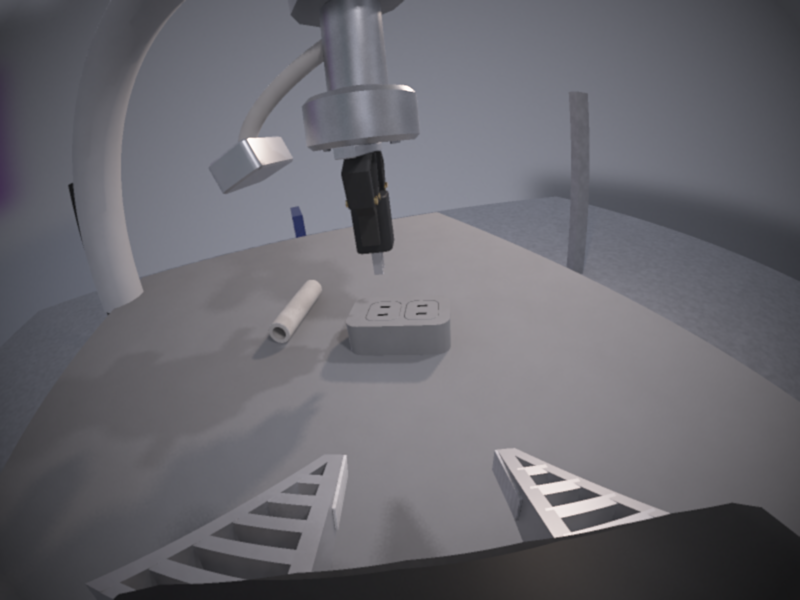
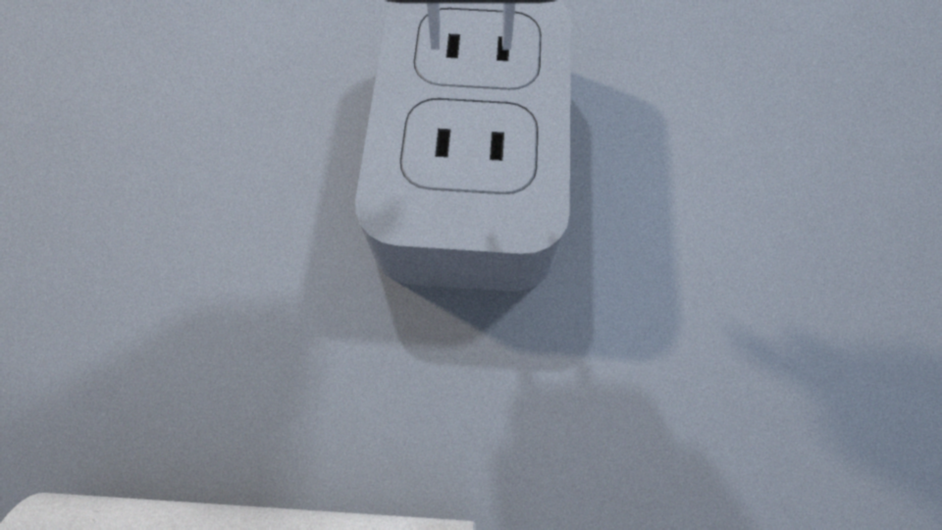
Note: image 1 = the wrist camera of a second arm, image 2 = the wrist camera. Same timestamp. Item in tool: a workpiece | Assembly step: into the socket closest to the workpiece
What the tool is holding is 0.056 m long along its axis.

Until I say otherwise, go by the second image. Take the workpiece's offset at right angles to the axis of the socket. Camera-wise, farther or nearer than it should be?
Farther
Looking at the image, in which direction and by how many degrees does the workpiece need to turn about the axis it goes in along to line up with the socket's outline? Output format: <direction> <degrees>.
clockwise 4
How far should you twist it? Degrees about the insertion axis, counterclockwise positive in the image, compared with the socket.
-4
